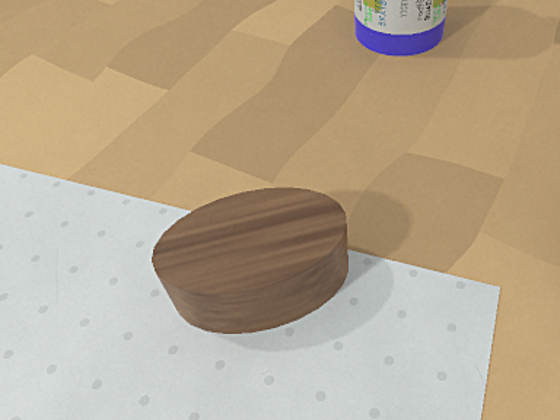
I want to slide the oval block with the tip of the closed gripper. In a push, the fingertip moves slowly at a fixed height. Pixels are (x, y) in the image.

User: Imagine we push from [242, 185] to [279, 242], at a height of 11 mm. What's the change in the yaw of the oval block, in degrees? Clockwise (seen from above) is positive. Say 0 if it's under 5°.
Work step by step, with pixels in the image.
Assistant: In the image, it goes mostly down.
The center of mass is at [258, 259]. Projected to the push's height, it's at [260, 266].
The push's line passes right of the center of mass.
Pushing down, right of the center of mass, turns it clockwise.
Answer: 27
